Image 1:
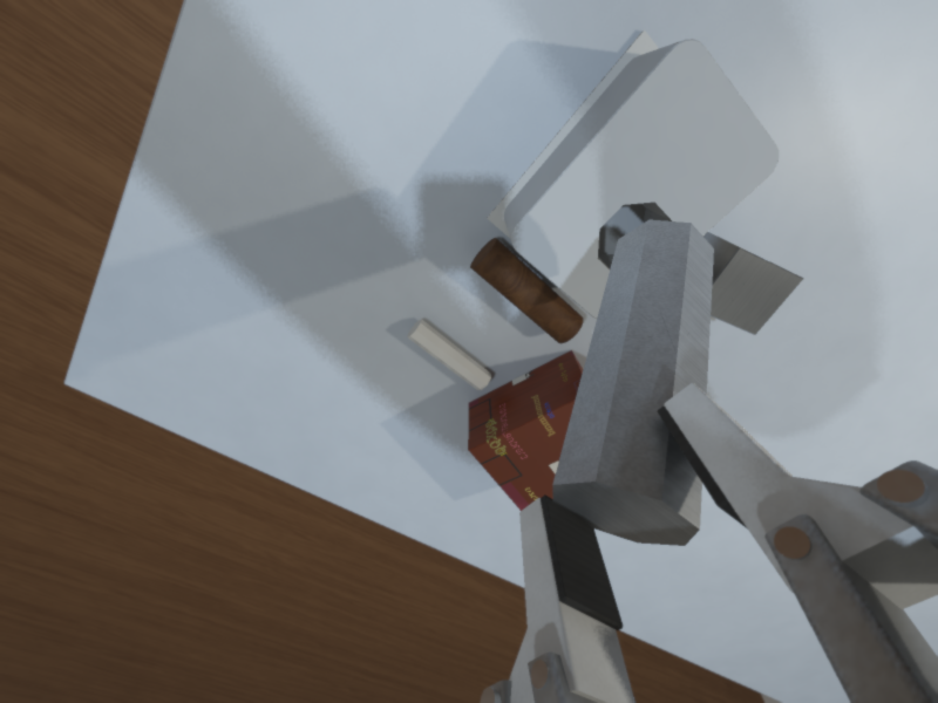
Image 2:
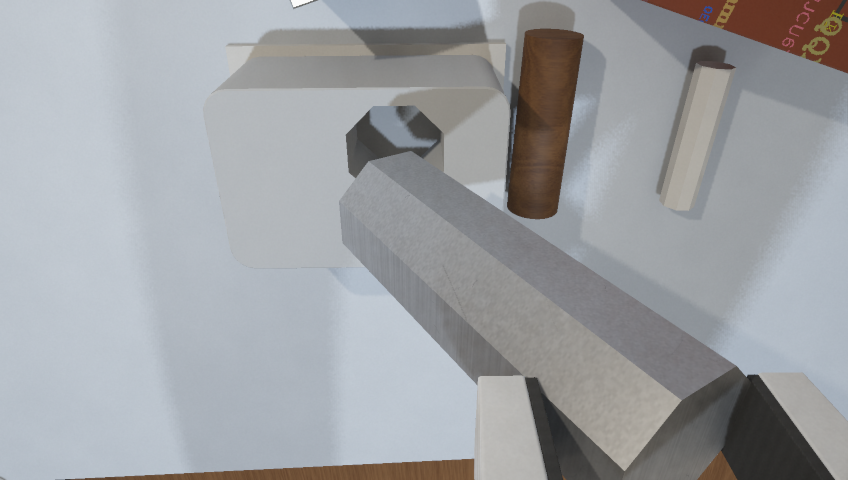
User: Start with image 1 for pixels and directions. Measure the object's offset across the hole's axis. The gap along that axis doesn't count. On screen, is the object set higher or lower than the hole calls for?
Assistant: higher
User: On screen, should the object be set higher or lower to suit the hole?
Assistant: lower
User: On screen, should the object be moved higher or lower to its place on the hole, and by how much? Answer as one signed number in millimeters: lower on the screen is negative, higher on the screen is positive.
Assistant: -2.4 mm
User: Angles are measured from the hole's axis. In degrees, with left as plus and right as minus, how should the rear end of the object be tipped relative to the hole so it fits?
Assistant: -21°
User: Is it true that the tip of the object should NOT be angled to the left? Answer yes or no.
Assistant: no
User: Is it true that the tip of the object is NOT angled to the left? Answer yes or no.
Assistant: yes
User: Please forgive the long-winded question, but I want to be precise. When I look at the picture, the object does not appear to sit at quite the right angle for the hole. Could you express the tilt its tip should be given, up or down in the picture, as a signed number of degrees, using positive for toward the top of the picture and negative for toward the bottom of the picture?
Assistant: -22°
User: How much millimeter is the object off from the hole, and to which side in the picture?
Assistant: 2.7 mm to the left
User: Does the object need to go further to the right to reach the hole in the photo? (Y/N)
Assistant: Y
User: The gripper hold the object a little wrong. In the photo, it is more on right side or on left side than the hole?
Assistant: Left side
